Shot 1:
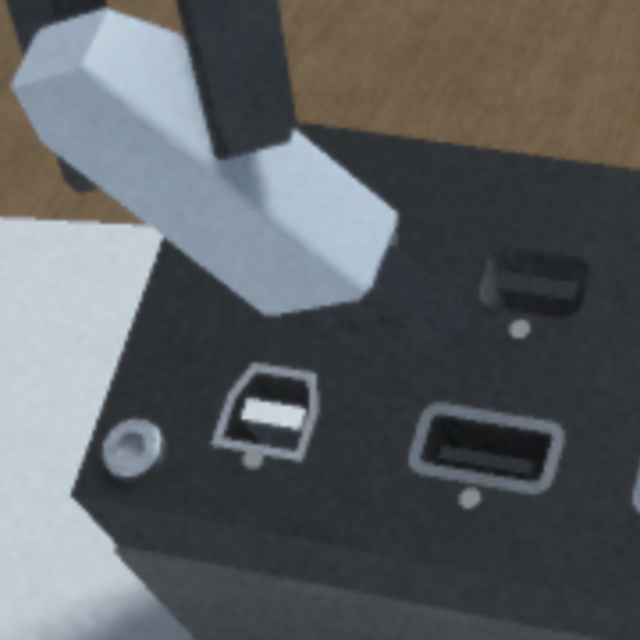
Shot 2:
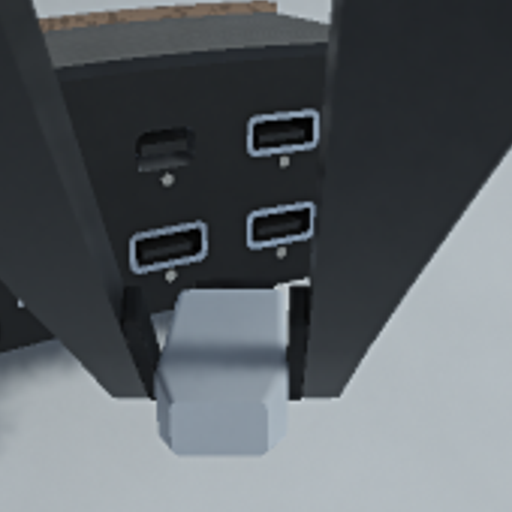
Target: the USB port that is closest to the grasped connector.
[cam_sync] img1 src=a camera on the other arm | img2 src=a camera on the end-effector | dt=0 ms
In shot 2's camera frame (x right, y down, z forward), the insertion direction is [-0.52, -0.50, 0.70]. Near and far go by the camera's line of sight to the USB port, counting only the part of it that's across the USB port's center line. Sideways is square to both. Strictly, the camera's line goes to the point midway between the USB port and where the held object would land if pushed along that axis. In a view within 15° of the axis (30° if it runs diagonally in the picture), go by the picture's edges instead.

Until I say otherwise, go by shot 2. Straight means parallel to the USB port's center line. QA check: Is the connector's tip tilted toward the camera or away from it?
The tip is tilted 28° away from the camera.
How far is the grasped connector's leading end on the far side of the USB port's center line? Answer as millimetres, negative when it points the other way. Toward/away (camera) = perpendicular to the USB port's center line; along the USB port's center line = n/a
-0.5
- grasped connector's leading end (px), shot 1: (422,337)
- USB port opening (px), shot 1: (486,448)
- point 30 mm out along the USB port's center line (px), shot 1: (402,316)
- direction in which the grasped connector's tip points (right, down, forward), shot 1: [0.66, 0.60, 0.45]
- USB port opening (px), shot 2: (168,247)
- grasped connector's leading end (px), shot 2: (234,292)
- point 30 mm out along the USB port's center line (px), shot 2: (254,311)
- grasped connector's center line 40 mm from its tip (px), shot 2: (221,404)
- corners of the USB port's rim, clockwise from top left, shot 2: (135,240), (200,227), (201,254), (136,268)
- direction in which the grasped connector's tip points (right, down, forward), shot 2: [0.00, -0.48, 0.88]
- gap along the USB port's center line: 24.0 mm
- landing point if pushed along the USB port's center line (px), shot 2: (168,243)
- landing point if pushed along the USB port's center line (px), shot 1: (488,441)
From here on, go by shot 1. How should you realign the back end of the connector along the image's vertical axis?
Tilt it down
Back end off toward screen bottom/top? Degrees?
Toward screen top, 14°
